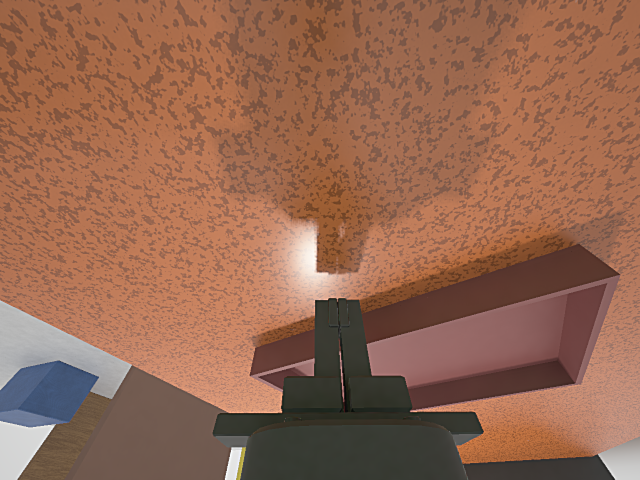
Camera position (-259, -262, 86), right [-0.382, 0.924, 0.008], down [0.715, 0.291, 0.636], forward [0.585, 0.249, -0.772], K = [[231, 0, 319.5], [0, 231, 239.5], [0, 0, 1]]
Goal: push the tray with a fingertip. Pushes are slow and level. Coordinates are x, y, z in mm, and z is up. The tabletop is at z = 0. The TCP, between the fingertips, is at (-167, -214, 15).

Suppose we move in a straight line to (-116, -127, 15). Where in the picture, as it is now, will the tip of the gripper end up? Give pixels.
(413, 368)

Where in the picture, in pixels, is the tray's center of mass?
(415, 359)

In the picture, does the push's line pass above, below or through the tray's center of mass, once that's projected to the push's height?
Through it

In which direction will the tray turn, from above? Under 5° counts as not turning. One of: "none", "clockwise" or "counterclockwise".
none

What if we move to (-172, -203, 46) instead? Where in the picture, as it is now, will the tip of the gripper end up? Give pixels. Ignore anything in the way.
(370, 369)

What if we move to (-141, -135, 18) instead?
(427, 357)

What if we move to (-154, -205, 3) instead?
(340, 304)
